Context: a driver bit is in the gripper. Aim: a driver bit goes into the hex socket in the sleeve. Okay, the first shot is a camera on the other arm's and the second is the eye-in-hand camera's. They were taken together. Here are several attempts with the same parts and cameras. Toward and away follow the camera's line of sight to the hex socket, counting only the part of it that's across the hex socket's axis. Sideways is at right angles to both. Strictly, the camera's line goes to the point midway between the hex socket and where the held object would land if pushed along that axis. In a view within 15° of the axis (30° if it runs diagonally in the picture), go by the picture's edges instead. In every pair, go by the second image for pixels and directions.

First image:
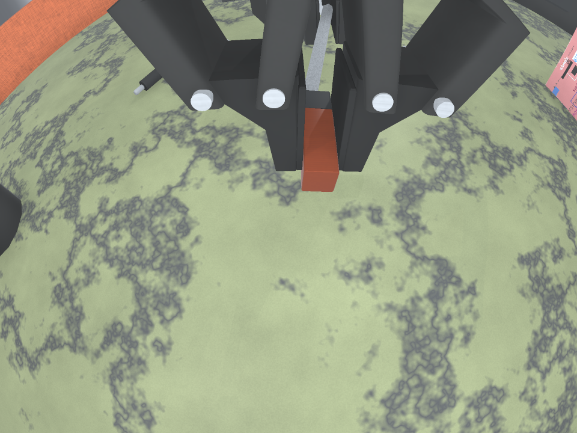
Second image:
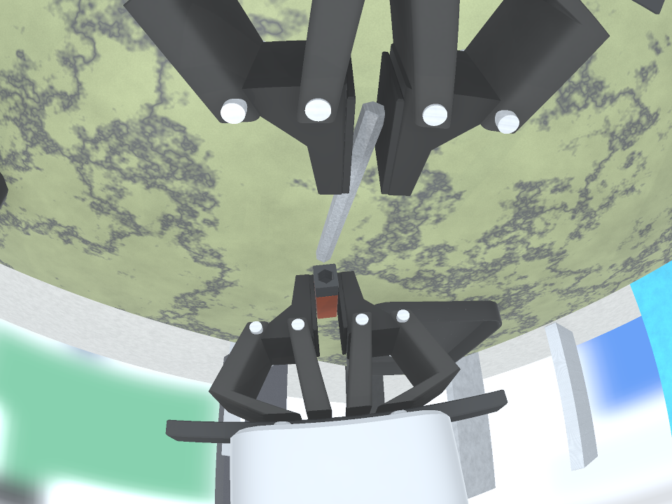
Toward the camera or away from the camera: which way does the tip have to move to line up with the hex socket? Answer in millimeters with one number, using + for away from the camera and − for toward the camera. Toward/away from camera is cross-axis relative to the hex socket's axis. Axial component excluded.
-3
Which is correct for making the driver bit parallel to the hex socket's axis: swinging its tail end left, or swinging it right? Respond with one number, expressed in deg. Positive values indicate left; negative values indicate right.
+10
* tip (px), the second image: [322, 256]
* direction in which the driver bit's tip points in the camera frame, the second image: [-0.20, 0.50, 0.84]

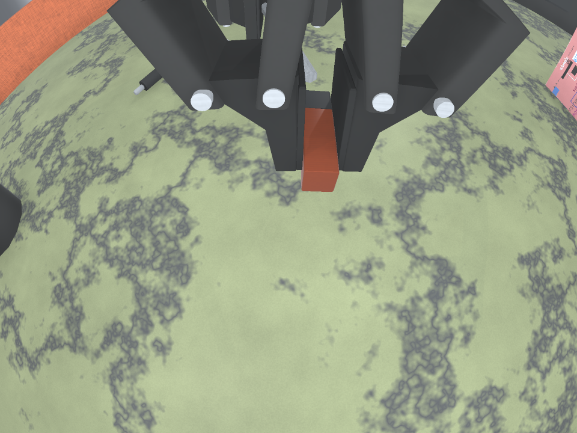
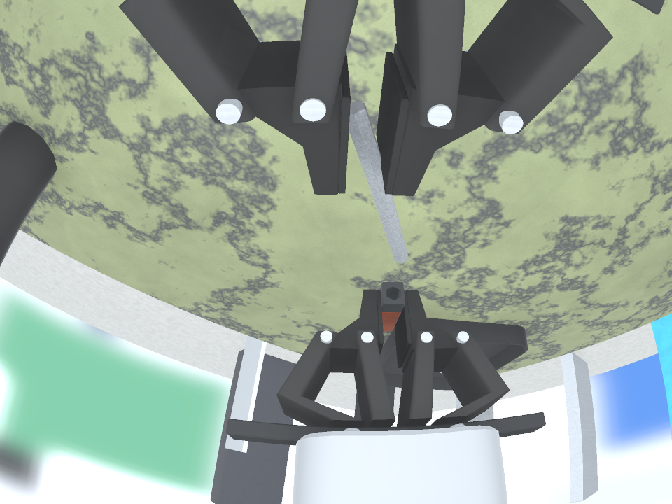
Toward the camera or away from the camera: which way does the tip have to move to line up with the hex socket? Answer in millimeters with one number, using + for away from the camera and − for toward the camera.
-4
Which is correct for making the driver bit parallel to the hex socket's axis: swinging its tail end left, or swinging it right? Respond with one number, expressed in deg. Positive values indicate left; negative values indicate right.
-17
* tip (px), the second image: [401, 257]
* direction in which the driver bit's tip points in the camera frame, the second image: [0.30, 0.51, 0.80]

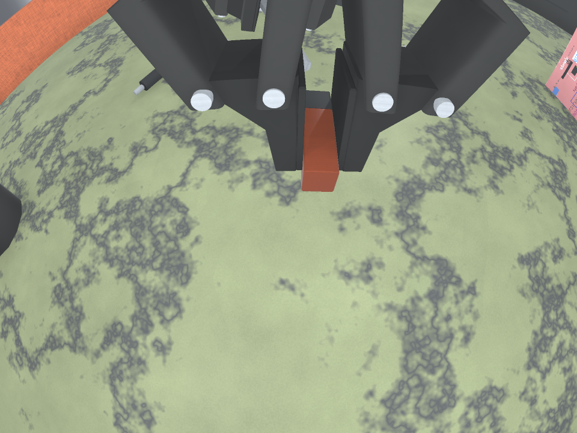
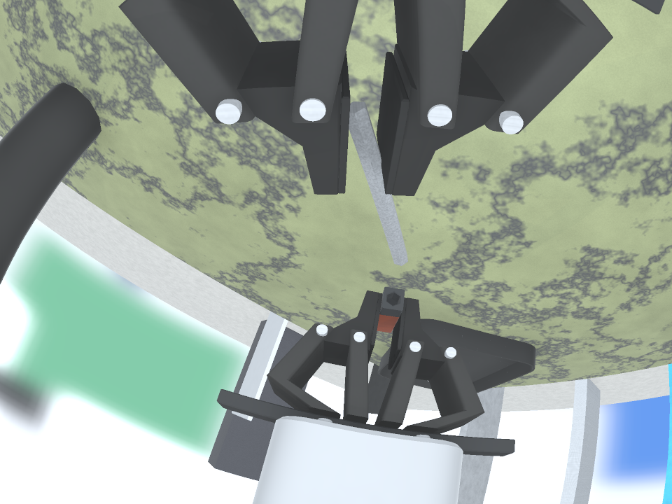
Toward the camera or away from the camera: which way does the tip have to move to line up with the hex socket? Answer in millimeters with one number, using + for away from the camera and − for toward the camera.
-4
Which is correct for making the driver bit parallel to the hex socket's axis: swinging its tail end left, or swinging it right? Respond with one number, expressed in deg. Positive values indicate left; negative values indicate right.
-17
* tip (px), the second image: [400, 259]
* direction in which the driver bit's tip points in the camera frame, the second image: [0.30, 0.53, 0.80]

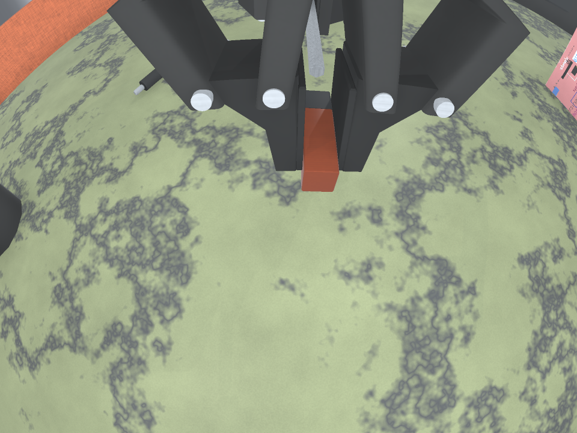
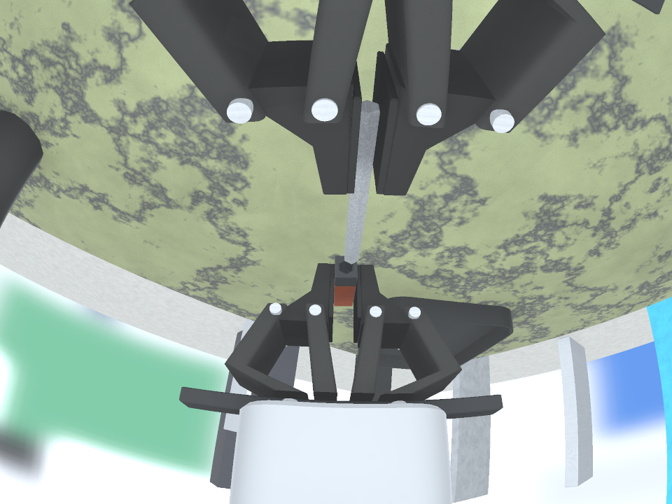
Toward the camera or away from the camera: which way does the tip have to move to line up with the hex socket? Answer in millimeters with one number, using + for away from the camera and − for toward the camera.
+3
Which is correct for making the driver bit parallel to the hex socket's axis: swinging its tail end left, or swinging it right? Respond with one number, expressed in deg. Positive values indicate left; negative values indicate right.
0
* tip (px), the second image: [351, 257]
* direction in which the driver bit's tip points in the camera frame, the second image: [-0.02, 0.51, 0.86]

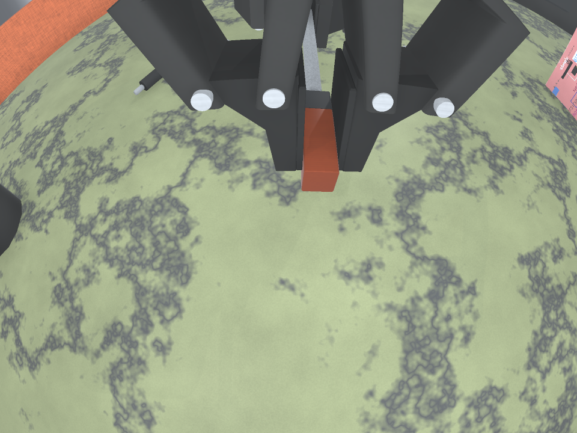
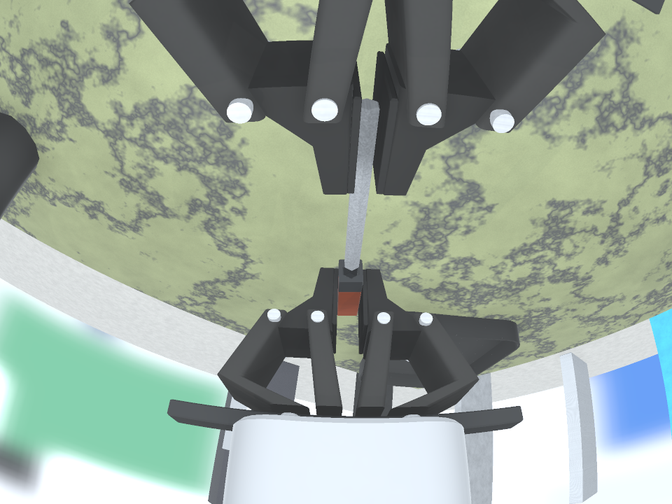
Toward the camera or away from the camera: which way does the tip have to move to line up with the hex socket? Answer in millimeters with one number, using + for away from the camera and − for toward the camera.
0
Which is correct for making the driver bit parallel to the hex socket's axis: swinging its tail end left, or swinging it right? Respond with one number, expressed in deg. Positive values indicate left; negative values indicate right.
0
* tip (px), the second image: [351, 264]
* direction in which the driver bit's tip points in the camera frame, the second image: [-0.02, 0.56, 0.83]
